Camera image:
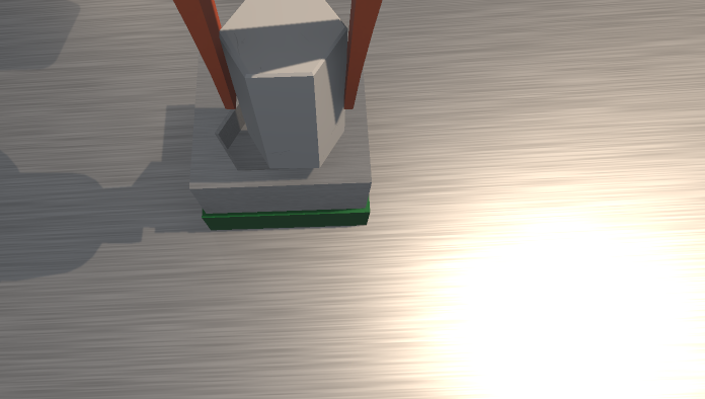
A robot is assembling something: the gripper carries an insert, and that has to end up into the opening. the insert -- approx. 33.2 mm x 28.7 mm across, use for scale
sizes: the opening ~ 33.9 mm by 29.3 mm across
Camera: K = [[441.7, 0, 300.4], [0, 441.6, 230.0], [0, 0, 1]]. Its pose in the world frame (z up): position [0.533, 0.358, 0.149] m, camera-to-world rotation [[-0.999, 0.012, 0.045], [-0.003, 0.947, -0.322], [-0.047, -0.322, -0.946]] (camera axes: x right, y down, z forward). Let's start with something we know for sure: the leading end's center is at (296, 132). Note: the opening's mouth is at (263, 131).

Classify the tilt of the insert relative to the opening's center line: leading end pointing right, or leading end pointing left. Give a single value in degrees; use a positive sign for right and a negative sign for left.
1.0

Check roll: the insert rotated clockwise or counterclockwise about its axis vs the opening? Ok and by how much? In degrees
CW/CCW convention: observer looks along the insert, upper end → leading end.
2.3° clockwise

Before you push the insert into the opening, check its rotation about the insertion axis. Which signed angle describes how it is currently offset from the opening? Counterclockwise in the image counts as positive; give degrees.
-2.3°

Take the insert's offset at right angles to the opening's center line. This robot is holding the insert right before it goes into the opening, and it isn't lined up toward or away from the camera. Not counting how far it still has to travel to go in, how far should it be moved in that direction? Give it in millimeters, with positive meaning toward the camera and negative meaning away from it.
-6.6 mm

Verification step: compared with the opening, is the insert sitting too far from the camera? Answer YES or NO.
NO

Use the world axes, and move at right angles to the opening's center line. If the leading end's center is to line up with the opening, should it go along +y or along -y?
-y

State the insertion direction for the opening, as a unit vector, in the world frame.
[0.00, 0.00, -1.00]

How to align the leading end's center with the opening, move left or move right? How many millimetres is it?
11.2 mm left

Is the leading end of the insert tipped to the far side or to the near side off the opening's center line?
near side

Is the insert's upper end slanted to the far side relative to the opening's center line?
yes

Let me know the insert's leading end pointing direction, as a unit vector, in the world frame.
[-0.03, 0.05, -1.00]

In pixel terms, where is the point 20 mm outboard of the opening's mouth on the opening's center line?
(255, 97)

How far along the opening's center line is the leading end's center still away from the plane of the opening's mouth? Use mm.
5.9 mm

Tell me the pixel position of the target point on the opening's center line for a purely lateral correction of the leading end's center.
(261, 121)

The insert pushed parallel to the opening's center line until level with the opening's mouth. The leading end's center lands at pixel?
(297, 141)
